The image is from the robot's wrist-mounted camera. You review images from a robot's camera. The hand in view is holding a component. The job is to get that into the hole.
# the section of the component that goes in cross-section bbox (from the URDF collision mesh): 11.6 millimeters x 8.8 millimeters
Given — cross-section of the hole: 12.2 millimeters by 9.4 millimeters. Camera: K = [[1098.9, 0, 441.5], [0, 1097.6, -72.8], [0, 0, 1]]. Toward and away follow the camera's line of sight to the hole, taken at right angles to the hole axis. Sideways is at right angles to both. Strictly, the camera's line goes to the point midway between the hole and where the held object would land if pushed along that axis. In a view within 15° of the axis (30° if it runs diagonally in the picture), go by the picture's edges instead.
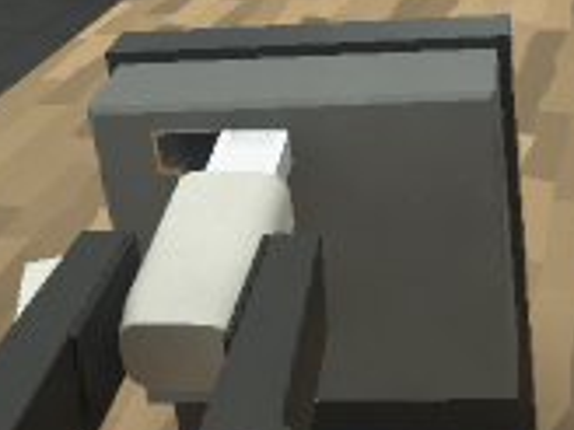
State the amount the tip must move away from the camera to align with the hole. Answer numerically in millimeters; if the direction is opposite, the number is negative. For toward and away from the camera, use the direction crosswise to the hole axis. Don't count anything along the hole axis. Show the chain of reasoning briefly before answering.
Tip at (257, 146), hole at (192, 150)
Gap along the axis ≈ 2.1 mm
Pushed straight in, it lands at (260, 140)
Its miss has a component of 38.8 px toward the camera
Scale that way ≈ 4.88 px/mm
Offset = 38.8 / 4.88 = 8.0 mm
Answer: +8.0

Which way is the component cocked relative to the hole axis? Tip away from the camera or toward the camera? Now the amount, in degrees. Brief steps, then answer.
Tip at (257, 146)
30 mm back along its center line: (211, 271)
If it were straight, that would be at (210, 249)
The difference has a component of 20.9 px away from the camera
At about 5.57 px/mm, that's 20.9 / 5.57 = 3.8 mm
Its back end leans asin(3.8 / 30) = 7° that way, so its tip points toward the camera
Answer: Toward, 7°

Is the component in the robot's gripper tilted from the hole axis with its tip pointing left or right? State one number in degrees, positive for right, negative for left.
-3
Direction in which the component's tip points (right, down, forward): [0.08, -0.45, 0.89]
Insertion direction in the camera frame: [0.07, -0.32, 0.94]
